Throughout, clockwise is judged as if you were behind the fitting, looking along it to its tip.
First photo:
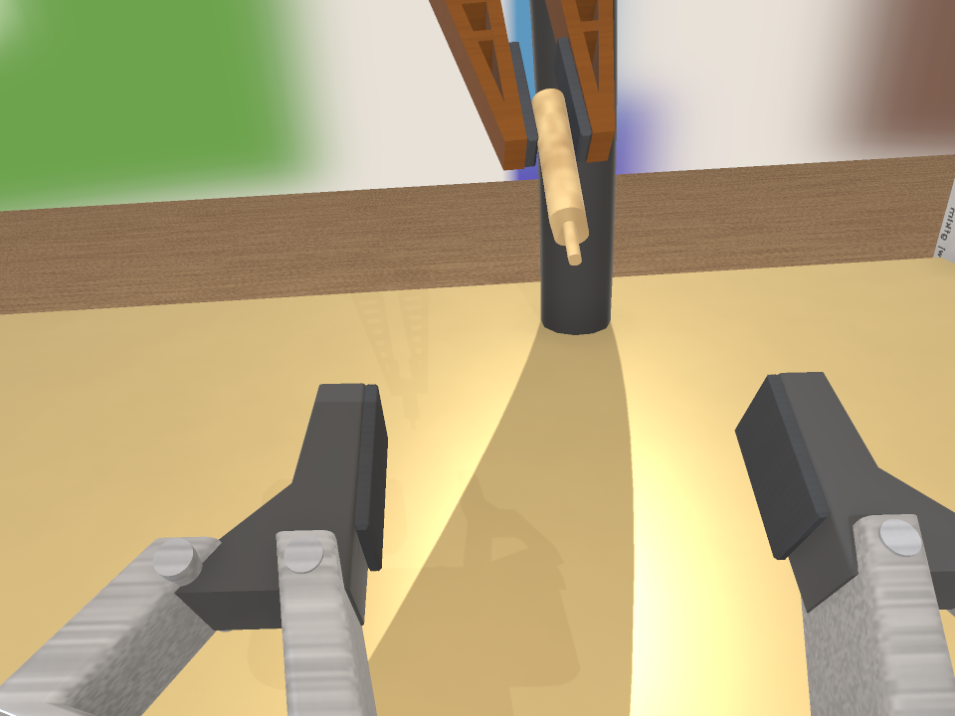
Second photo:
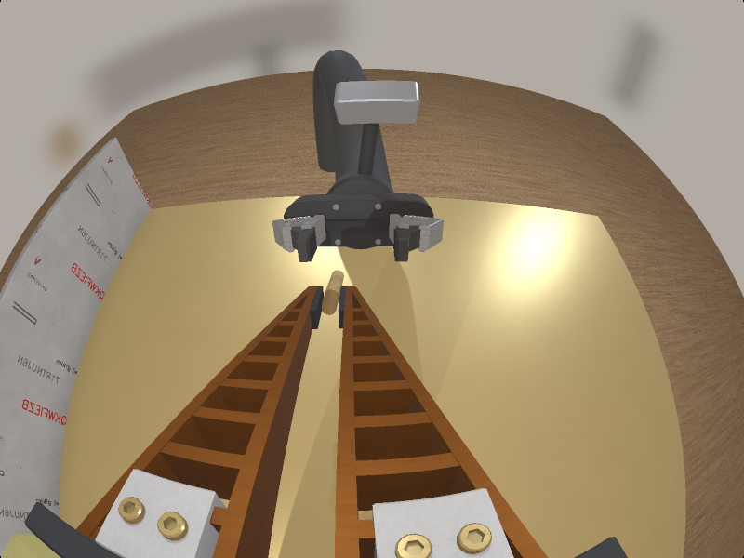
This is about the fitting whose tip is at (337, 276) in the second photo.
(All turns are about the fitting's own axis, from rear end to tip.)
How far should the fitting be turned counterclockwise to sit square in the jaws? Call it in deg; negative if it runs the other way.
15
